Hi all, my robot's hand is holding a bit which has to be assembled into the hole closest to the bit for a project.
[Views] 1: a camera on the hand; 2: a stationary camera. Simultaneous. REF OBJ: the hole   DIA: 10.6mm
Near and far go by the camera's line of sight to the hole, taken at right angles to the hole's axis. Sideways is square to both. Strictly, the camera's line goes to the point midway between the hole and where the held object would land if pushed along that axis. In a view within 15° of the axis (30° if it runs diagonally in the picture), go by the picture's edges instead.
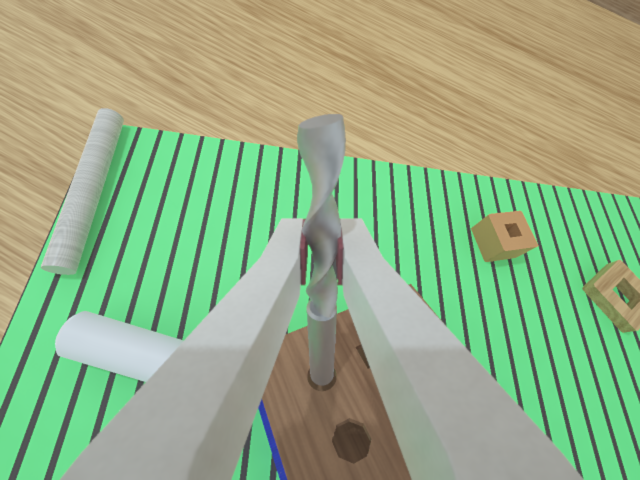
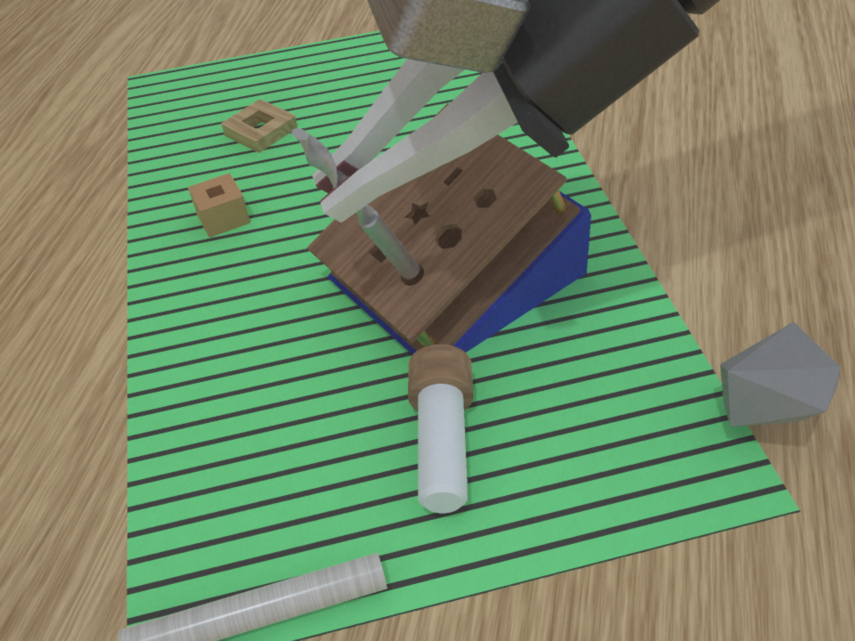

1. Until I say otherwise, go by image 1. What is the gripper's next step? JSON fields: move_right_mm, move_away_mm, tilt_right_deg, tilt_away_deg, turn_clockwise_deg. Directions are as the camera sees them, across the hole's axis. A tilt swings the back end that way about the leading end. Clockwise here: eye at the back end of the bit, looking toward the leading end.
{"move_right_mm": 0.0, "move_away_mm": 0.4, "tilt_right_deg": 0, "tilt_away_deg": 0, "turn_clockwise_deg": 0}
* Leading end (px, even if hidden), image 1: (321, 374)
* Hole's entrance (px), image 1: (321, 376)
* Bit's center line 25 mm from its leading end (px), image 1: (321, 338)
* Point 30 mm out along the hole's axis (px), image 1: (321, 332)
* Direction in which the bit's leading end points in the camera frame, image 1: [0.00, 0.73, 0.68]
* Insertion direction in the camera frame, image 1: [0.00, 0.73, 0.68]
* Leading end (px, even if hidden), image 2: (411, 271)
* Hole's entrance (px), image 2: (412, 274)
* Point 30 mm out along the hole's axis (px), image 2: (382, 237)
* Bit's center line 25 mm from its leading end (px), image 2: (386, 240)
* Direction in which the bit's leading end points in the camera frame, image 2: [0.37, 0.43, 0.82]
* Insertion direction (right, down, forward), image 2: [0.37, 0.44, 0.82]
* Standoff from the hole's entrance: 2.1 mm
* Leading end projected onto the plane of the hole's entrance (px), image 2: (413, 274)
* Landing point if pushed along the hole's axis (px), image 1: (321, 377)
